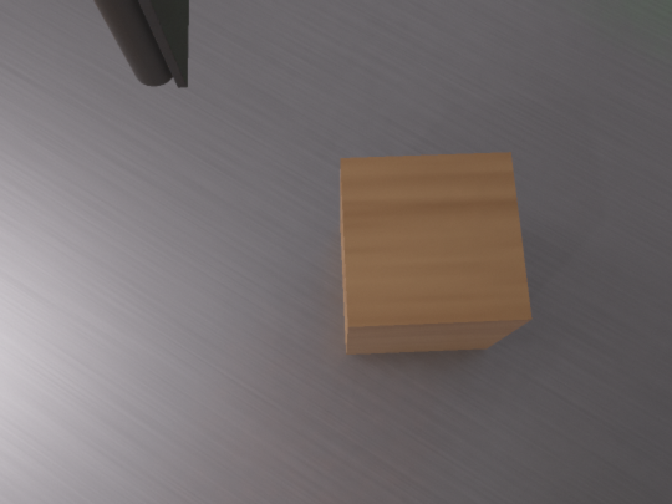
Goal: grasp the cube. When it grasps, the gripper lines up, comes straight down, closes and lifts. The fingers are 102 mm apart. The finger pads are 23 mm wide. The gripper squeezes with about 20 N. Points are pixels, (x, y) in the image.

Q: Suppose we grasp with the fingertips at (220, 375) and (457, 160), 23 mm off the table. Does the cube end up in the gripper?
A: No.
